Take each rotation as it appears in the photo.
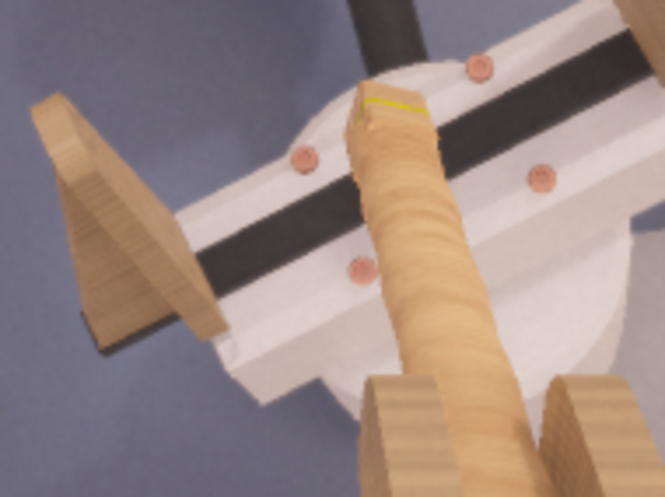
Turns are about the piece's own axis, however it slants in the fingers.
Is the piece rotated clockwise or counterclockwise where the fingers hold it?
Clockwise

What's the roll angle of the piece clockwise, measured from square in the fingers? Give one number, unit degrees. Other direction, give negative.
14
